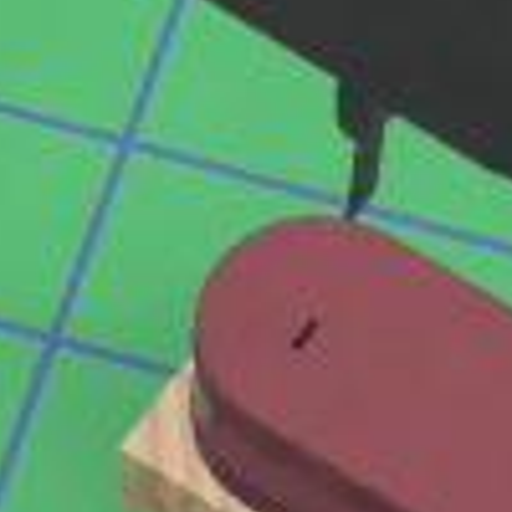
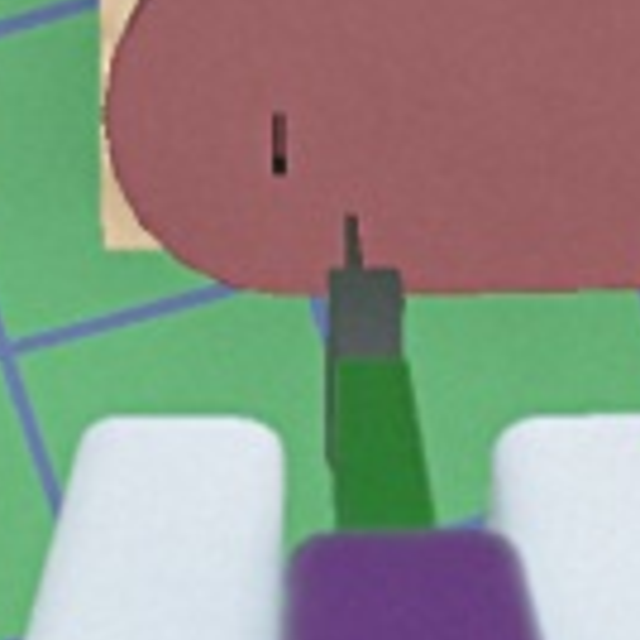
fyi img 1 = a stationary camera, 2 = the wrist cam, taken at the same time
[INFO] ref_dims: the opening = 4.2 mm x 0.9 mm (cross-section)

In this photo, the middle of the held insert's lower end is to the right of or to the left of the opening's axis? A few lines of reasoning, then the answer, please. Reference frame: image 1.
Leading end at (360, 204), opening at (306, 333)
Gap along the axis ≈ 27.8 mm
Pushed straight in, it lands at (343, 353)
Its miss has a component of 39.3 px to the right
Scale that way ≈ 10.3 px/mm
Offset = 39.3 / 10.3 = 3.8 mm
So: right
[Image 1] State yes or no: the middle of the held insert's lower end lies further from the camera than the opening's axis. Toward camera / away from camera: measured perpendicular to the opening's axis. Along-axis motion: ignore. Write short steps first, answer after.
Image 1: leading end at (360, 204), opening at (306, 333)
Image 2: leading end at (349, 247), opening at (279, 144)
Let g be the gap along the axis, d the offset away from image 1's camera, and s the offset to the right in image 1
s ≈ 3.8 mm
In image 1 it looks 11.9 mm out along the axis: 0.48 g + 0.87 d - 0.01 s = 11.9
In image 2 it looks 5.5 mm out along the axis: 0.22 g - 0.84 d - 0.5 s = 5.5
Solving: g = 27.7 mm, d = -1.6 mm
So: no
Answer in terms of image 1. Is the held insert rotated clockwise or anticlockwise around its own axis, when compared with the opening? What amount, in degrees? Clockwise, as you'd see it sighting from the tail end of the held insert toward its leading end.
1 deg clockwise
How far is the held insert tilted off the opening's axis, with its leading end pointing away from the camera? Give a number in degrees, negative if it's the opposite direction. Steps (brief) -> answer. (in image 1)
Leading end at (360, 204)
10 mm back along its center line: (369, 145)
If it were straight, that would be at (368, 145)
The difference has a component of 0.6 px nearer to the camera
At about 9.83 px/mm, that's 0.6 / 9.83 = 0.1 mm
Its tail end leans asin(0.1 / 10) = 1° that way, so its leading end points further from the camera
So: 1
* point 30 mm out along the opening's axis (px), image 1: (321, 170)
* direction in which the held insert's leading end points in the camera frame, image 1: [-0.06, 0.40, 0.91]
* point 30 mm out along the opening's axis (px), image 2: (273, 263)
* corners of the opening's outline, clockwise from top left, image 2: (272, 113), (285, 113), (286, 175), (272, 175)
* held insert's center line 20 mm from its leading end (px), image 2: (362, 356)
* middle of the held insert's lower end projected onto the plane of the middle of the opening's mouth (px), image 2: (341, 140)
